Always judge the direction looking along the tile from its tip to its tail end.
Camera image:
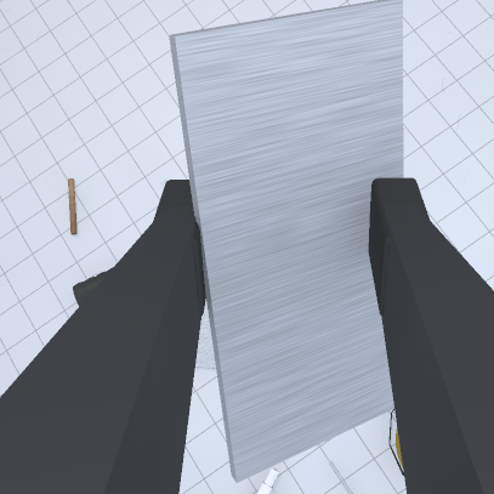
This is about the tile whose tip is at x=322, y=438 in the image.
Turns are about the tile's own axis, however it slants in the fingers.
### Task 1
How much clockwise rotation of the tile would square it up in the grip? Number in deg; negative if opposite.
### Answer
-30

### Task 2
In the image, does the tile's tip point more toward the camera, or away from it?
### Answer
away
